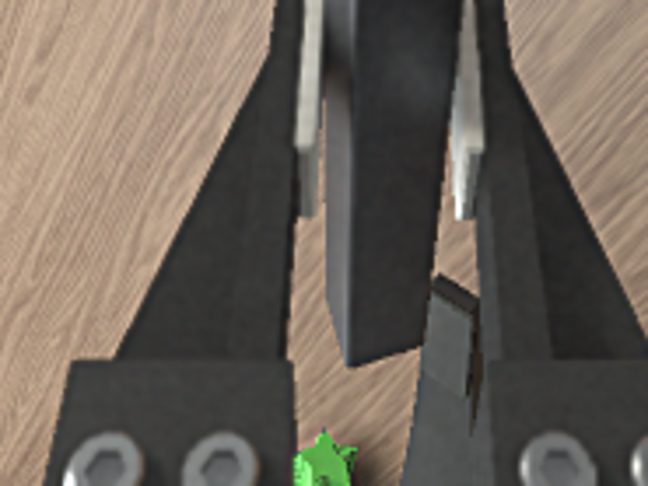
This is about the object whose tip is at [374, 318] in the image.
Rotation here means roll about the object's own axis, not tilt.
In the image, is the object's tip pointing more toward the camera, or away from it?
Away
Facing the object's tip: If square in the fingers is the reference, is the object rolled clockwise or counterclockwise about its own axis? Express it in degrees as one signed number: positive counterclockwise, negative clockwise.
-18
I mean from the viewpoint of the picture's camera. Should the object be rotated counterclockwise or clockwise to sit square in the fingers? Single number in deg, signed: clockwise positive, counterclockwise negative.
18
